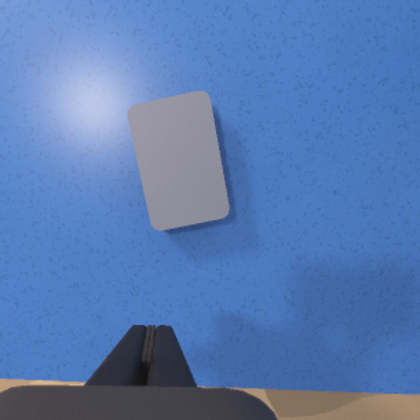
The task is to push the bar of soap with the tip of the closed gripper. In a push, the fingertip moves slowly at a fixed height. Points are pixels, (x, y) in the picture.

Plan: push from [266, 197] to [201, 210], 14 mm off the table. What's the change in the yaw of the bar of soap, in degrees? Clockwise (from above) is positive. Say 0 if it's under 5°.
24

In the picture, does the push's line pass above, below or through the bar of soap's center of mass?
Below it

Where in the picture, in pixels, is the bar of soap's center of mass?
[179, 163]

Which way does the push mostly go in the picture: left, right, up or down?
left
